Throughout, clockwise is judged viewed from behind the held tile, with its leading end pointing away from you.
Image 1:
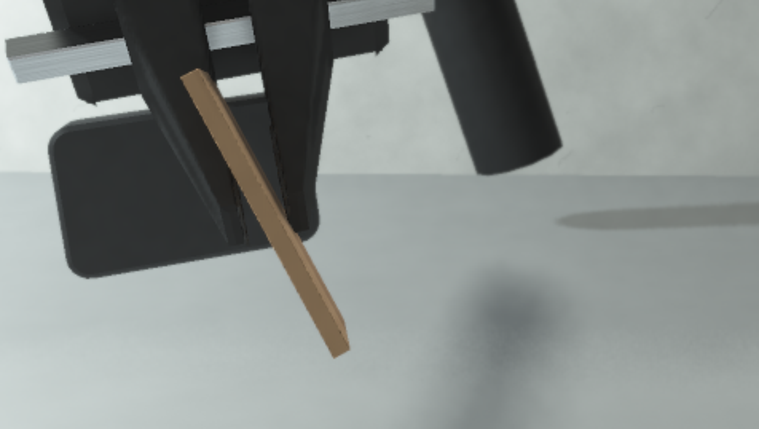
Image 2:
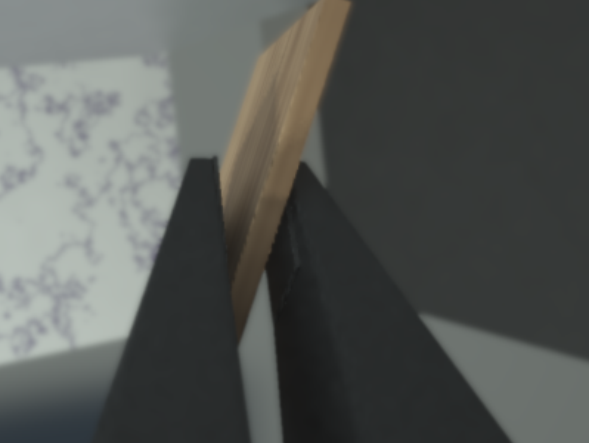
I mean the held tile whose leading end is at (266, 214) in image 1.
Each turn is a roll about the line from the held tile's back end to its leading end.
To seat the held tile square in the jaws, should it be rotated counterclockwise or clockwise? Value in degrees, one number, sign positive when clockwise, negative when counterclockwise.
-17
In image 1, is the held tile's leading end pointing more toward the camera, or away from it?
Toward
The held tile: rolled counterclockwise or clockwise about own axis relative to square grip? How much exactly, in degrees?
Clockwise, 17°
